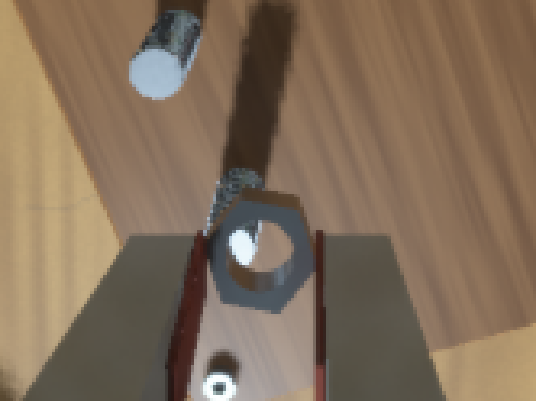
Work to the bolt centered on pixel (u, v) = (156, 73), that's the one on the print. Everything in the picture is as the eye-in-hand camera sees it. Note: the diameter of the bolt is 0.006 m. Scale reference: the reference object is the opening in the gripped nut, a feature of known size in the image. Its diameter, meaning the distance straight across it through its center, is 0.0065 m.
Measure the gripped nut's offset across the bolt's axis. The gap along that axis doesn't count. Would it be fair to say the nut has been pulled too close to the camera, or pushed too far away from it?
pushed
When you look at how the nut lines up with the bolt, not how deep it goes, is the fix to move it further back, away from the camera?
No
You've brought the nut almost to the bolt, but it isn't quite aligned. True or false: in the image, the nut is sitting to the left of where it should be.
False
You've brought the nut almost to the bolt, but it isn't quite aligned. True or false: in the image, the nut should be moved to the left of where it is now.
True
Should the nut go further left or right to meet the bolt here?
left
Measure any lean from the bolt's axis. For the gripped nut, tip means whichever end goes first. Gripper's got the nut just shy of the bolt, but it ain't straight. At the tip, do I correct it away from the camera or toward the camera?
Toward
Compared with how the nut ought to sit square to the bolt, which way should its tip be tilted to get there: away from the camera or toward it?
Toward it
